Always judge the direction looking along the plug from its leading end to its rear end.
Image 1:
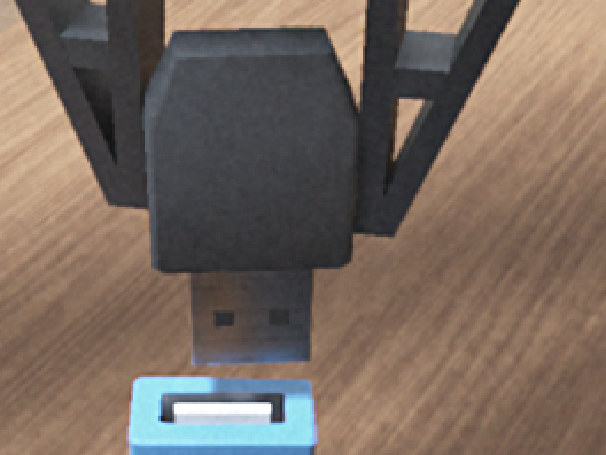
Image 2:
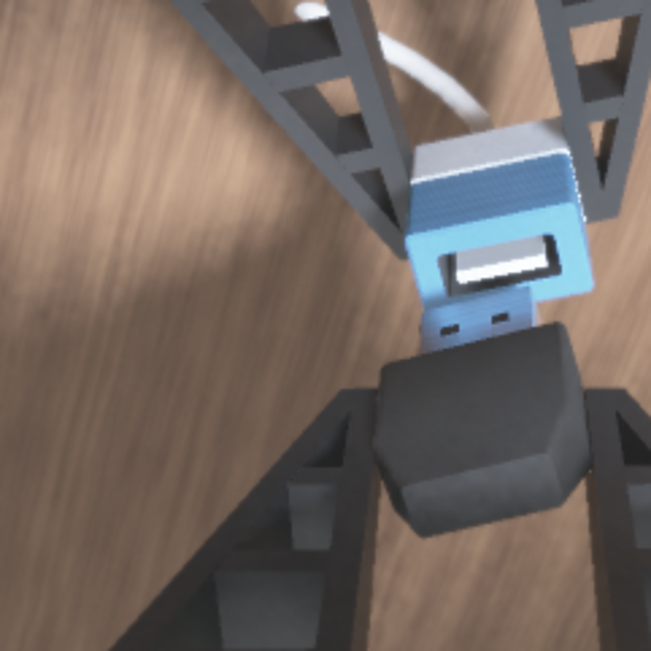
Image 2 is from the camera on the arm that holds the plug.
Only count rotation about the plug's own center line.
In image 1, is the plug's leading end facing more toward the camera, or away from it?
Away
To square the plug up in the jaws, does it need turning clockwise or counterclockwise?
Counterclockwise
